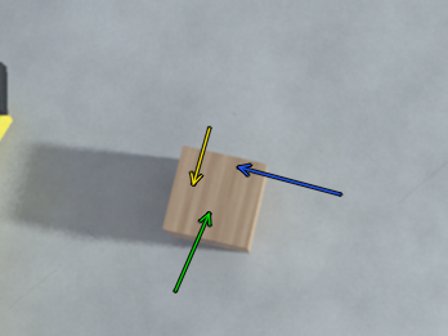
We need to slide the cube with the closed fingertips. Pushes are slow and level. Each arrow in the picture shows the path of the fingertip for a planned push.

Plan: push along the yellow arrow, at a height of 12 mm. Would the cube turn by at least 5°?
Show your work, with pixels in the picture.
The push goes from [209, 127] to [193, 184].
In the picture, it goes mostly down.
The center of mass is at [217, 201].
The push's line passes left of the center of mass.
Pushing down, left of the center of mass, turns it counterclockwise.
Answer: Yes.
